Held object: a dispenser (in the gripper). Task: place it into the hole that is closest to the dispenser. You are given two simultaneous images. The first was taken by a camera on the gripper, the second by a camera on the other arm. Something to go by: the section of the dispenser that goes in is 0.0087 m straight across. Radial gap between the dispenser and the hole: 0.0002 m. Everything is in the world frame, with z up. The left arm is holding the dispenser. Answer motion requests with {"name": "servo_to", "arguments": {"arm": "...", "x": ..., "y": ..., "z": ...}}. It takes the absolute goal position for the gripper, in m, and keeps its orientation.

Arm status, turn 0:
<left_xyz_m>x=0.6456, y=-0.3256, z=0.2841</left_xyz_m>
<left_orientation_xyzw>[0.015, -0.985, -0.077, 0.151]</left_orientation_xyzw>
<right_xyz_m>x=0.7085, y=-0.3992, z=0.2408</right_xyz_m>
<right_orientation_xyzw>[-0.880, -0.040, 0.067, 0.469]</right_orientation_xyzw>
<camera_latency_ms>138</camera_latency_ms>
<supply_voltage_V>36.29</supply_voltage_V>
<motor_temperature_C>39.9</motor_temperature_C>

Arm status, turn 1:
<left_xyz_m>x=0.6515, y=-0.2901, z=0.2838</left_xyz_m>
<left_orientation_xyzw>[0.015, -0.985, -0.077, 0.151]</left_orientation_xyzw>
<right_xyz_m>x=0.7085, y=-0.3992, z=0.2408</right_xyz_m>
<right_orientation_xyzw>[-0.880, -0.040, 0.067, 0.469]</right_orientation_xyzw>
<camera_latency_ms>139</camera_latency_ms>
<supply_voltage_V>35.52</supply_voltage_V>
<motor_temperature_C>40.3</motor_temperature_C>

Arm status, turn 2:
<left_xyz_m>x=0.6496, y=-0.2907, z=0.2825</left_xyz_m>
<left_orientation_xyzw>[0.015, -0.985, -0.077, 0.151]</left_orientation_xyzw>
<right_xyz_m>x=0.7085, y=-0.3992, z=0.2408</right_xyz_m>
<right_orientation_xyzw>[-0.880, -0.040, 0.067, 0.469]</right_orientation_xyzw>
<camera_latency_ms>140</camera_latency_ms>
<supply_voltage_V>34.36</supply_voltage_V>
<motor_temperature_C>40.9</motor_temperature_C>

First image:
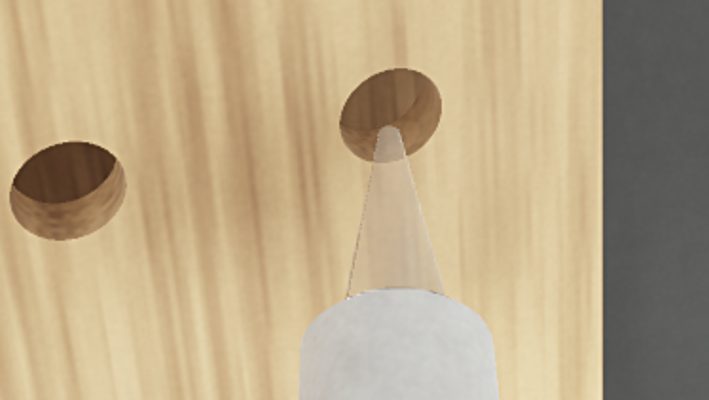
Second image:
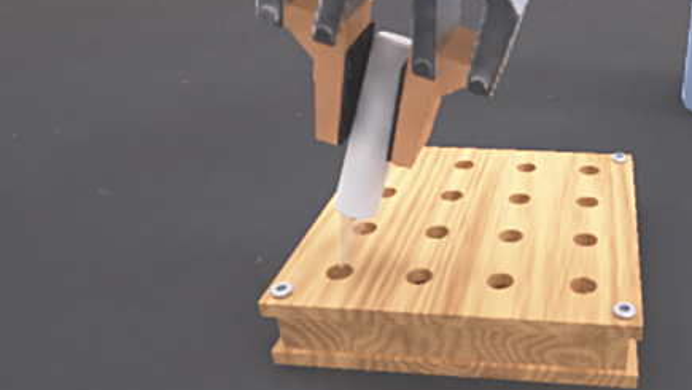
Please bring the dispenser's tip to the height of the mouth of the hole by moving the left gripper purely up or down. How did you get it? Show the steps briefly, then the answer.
Now at x=0.6496, y=-0.2907, z=0.2825
Move by x=0.0000, y=0.0000, z=-0.0019
x: 0.6496 + 0.0000 = 0.6496
y: -0.2907 + 0.0000 = -0.2907
z: 0.2825 - 0.0019 = 0.2806
=> {"name": "servo_to", "arguments": {"arm": "left", "x": 0.6496, "y": -0.2907, "z": 0.2806}}

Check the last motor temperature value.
40.9 C

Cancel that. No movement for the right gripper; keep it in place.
{"name": "servo_to", "arguments": {"arm": "right", "x": 0.7085, "y": -0.3992, "z": 0.2408}}

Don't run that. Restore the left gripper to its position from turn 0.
{"name": "servo_to", "arguments": {"arm": "left", "x": 0.6456, "y": -0.3256, "z": 0.2841}}
